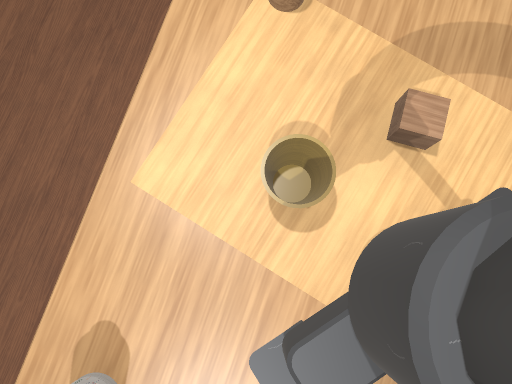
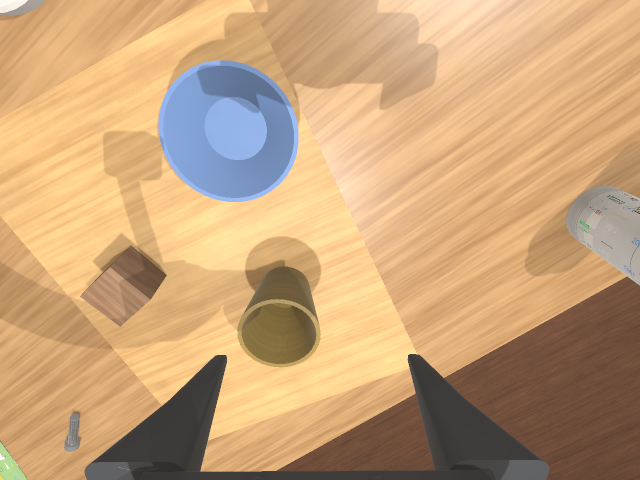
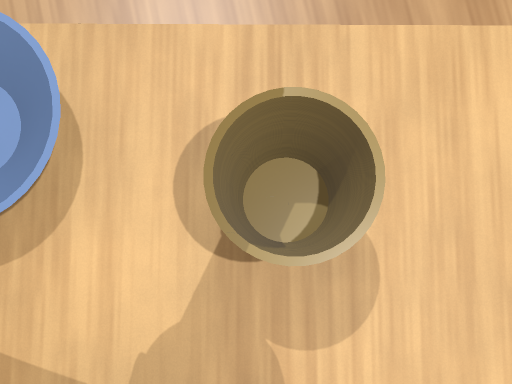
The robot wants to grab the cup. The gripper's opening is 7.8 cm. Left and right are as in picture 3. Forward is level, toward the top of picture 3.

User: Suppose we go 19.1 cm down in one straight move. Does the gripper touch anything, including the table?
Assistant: No
